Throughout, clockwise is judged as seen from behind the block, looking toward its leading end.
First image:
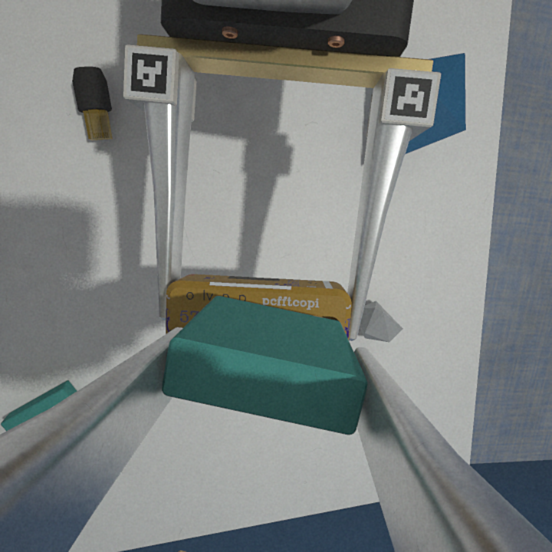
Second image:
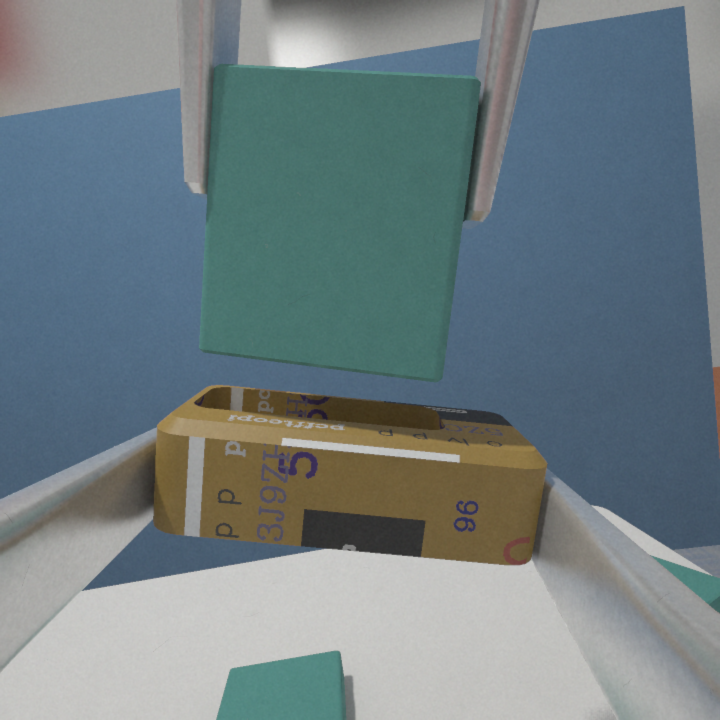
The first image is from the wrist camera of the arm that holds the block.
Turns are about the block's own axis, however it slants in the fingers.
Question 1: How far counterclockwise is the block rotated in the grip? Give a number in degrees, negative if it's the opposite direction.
-6
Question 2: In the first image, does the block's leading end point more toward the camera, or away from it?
Away
